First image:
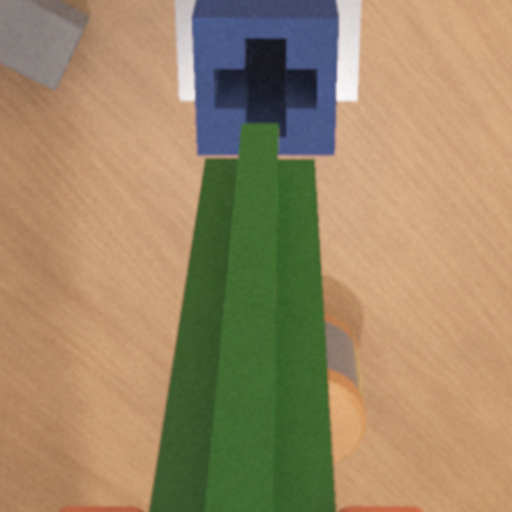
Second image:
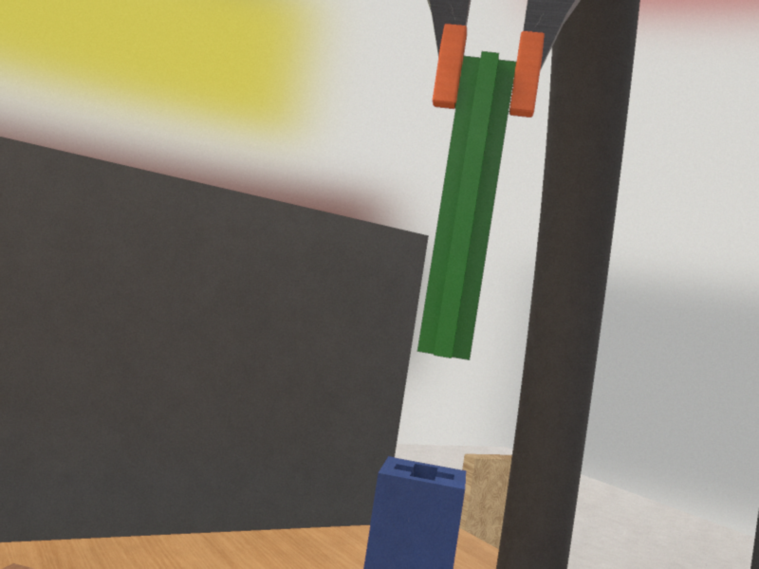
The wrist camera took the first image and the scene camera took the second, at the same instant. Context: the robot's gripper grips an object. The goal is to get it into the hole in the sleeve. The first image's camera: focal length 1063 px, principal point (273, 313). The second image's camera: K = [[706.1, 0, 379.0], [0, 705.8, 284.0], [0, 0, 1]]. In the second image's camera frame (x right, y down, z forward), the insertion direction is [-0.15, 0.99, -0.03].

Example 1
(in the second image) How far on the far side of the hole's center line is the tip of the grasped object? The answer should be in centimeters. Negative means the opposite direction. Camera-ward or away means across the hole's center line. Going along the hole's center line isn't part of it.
0.02
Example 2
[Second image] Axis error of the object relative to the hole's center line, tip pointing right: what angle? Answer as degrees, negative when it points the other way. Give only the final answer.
0
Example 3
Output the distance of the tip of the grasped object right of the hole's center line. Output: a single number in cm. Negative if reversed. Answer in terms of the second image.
0.05
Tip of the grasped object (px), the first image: (260, 175)
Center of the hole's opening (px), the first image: (265, 89)
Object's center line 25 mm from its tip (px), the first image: (256, 247)
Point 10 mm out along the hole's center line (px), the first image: (265, 108)
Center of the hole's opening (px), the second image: (424, 471)
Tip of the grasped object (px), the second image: (443, 355)
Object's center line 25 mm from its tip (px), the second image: (455, 281)
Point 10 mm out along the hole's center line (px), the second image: (428, 441)
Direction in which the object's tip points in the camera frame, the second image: [-0.16, 0.99, -0.02]
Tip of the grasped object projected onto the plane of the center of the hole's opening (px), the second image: (425, 471)
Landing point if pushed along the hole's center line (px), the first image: (263, 90)
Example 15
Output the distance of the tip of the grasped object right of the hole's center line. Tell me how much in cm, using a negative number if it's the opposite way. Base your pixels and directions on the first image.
-0.05
